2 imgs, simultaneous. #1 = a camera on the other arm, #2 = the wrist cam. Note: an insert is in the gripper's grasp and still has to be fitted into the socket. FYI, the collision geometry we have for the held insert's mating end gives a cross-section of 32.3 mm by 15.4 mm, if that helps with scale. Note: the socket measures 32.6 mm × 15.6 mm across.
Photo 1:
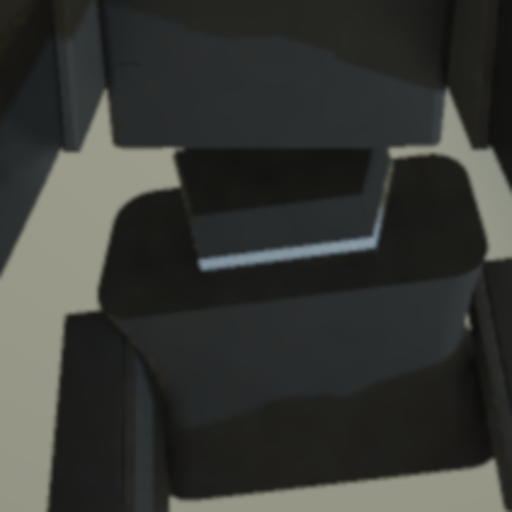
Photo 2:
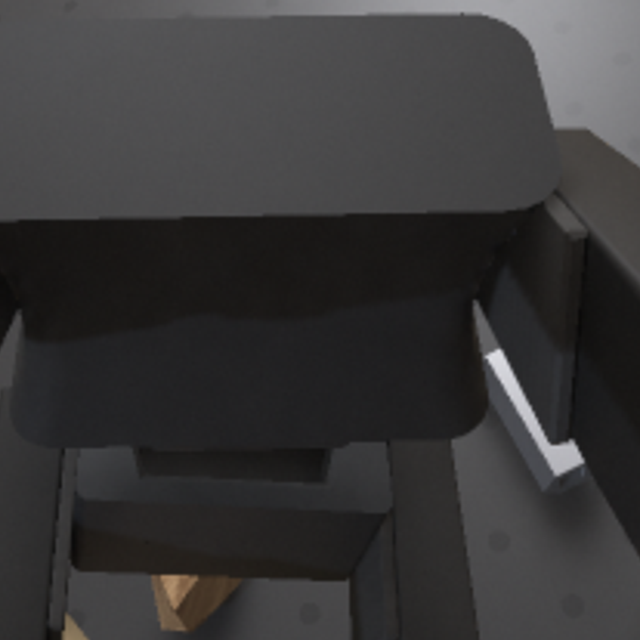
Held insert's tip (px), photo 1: (277, 168)
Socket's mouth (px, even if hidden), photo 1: (277, 91)
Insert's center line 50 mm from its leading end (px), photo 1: (325, 403)
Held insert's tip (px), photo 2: (249, 397)
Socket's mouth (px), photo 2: (236, 423)
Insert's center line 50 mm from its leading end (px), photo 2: (244, 121)
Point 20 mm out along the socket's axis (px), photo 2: (260, 343)
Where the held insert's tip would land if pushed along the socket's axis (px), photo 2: (236, 439)
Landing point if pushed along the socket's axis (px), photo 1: (277, 102)

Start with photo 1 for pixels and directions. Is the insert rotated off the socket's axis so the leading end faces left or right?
Left

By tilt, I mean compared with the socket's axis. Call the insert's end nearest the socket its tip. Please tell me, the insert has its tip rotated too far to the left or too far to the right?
Too far to the left.

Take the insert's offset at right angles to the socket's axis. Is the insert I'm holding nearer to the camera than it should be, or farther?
It's nearer than it should be.
